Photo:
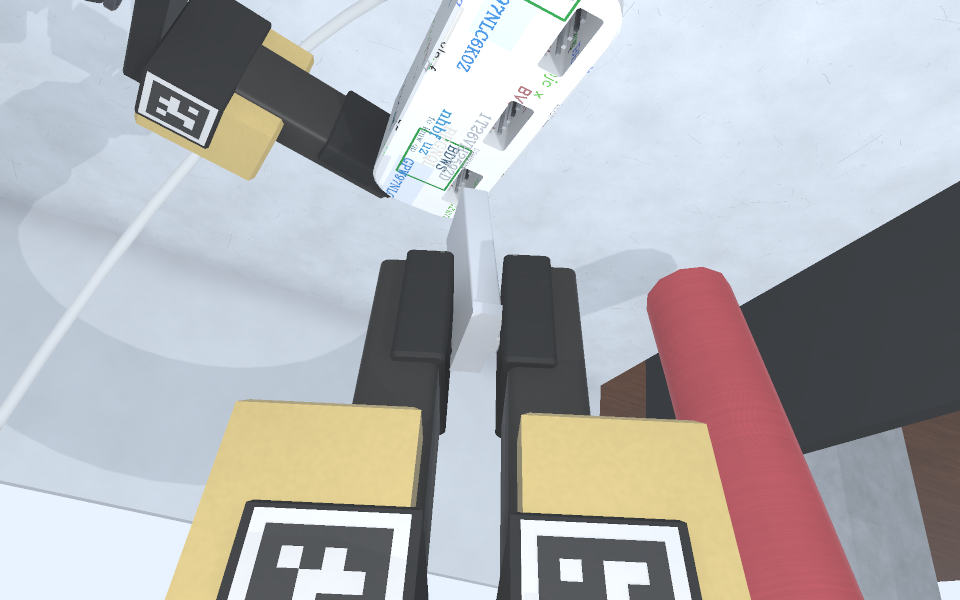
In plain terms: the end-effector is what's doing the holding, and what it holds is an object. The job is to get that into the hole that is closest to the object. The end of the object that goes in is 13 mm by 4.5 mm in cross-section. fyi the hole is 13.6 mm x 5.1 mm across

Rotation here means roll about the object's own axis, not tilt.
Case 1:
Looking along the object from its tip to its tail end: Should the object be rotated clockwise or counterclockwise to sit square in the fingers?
clockwise
